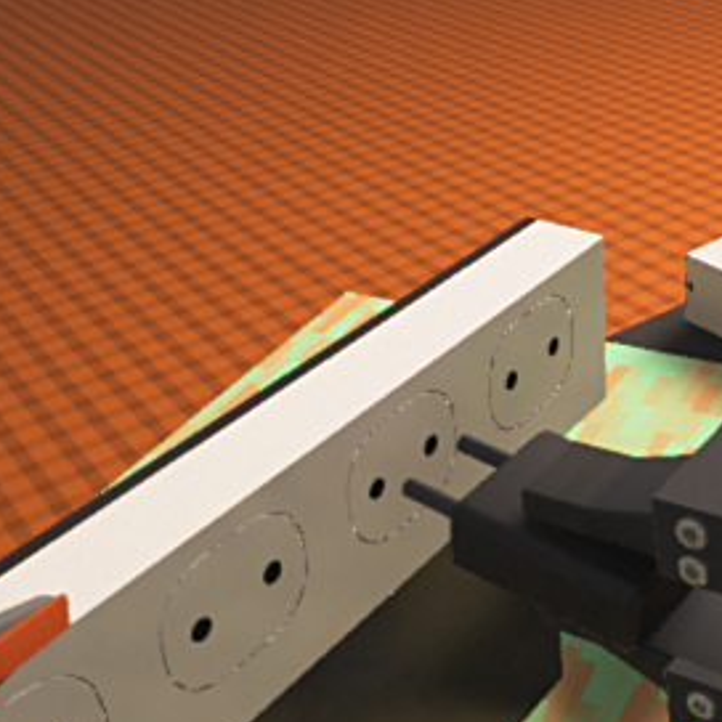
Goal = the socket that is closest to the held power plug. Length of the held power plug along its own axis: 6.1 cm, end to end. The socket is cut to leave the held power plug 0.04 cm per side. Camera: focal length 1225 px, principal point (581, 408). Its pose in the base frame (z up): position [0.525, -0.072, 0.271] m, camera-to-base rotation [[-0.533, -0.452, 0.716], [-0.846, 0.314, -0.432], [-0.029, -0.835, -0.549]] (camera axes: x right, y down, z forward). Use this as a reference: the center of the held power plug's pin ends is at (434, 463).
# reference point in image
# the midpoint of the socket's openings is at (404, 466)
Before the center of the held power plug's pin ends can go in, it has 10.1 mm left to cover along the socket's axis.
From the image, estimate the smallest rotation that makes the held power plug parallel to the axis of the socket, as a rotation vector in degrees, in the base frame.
[-2, 5, 0]
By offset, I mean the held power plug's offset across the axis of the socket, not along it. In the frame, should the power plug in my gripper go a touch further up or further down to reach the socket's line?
down
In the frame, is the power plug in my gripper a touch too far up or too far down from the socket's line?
up
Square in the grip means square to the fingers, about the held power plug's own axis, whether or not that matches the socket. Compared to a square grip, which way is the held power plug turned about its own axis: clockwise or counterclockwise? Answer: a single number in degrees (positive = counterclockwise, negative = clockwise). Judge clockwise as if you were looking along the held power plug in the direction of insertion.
0
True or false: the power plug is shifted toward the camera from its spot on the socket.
True
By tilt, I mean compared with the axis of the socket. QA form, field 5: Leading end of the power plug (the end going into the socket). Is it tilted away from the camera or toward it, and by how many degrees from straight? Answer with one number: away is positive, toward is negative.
-4°
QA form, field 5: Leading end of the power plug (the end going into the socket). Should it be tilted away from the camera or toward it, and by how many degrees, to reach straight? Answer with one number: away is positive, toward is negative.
4°
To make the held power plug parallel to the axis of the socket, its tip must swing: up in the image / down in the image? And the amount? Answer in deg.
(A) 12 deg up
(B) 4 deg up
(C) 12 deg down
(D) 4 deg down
D
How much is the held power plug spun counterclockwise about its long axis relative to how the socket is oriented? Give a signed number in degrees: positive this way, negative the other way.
0
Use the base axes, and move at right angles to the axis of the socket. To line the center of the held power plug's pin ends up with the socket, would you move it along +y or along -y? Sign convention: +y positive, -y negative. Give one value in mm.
-1.1
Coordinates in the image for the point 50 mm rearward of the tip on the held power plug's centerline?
(632, 556)
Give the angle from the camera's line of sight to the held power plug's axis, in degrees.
61 deg
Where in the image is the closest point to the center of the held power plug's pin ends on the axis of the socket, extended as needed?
(440, 479)
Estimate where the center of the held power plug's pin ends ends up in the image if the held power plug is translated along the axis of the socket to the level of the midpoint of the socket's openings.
(398, 450)
